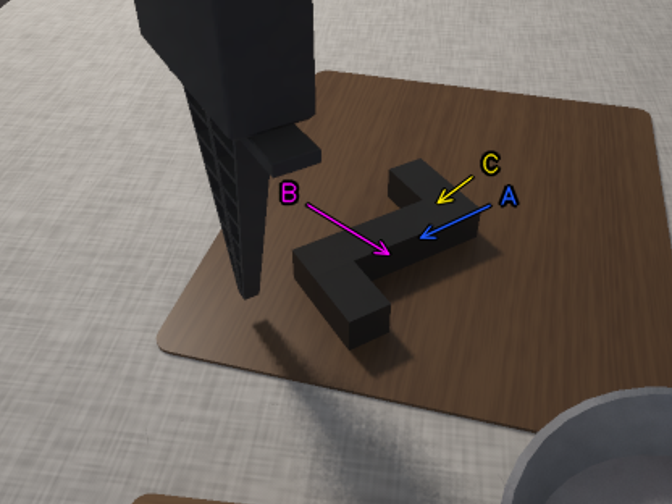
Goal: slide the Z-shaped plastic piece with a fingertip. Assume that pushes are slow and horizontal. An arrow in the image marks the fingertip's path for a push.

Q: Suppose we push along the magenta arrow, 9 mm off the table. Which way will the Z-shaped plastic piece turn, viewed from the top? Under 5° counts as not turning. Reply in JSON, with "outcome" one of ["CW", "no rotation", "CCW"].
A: {"outcome": "CCW"}
